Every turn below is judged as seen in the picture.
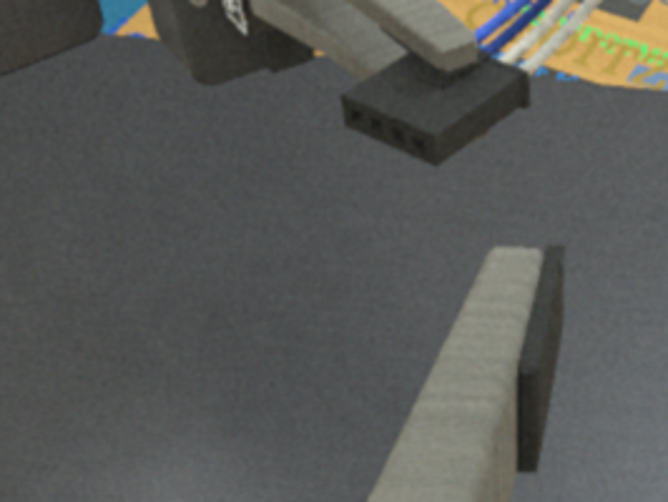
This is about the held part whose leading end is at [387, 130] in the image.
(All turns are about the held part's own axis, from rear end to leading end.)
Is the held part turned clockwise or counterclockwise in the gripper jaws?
clockwise
